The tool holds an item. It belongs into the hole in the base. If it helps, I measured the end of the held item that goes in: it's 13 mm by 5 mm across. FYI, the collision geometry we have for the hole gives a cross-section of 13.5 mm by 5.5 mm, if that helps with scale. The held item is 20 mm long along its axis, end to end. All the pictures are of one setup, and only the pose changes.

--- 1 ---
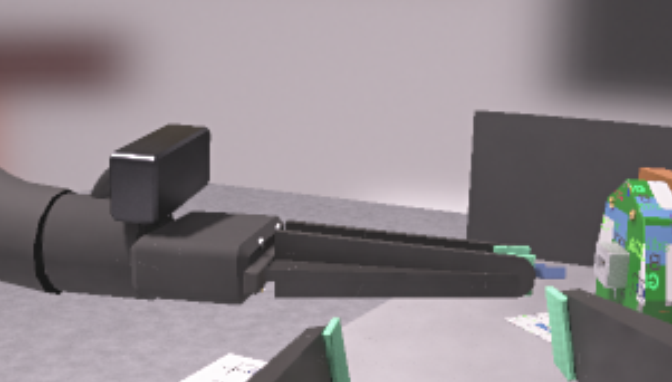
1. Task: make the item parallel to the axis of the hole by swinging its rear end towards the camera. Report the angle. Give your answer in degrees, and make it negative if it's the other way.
0.0

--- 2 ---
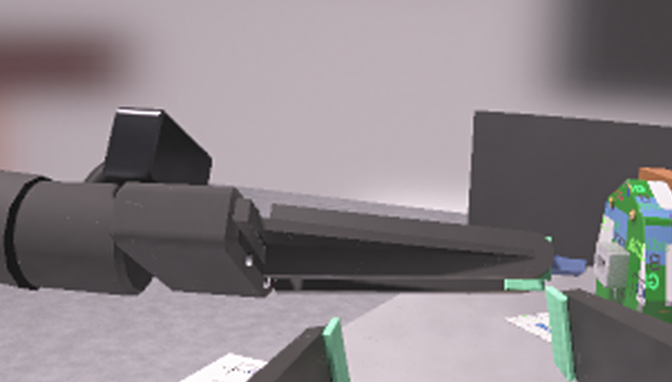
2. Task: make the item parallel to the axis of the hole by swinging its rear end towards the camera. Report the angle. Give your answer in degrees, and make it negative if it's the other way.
0.7

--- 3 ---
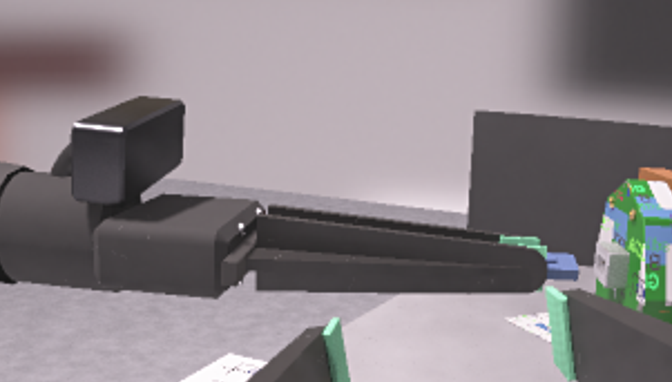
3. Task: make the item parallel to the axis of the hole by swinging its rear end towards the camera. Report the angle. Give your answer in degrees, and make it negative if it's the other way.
-2.9

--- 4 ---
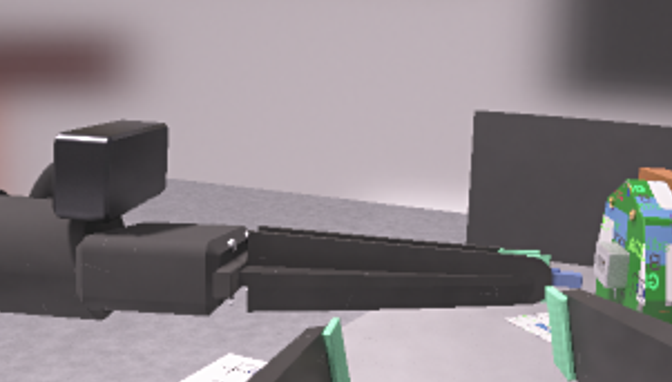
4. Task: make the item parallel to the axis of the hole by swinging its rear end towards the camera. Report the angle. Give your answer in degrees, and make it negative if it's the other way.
8.3
